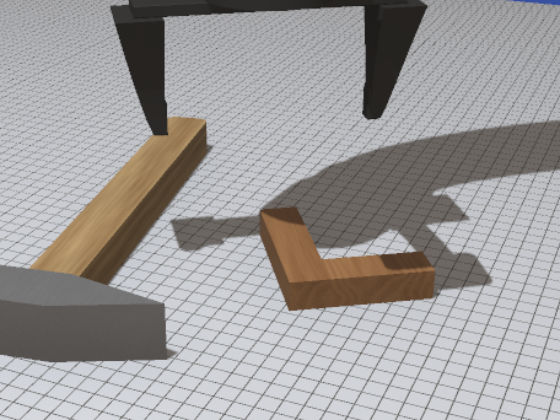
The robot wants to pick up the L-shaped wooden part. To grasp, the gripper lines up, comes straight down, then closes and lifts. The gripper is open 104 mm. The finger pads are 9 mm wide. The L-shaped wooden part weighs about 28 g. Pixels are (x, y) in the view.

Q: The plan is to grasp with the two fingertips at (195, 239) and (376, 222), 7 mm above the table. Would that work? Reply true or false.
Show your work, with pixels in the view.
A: Way in: clear.
The fingers overlap it by 9 mm from their tips.
Width at the pads: 20 mm
Once gripped, the pads press on it about 5° from head-on.
Weight: about 28 g
Center of mass: (324, 264), 45 mm horizontally from the middle of where it's gripped
The pads can hold that.
Answer: true
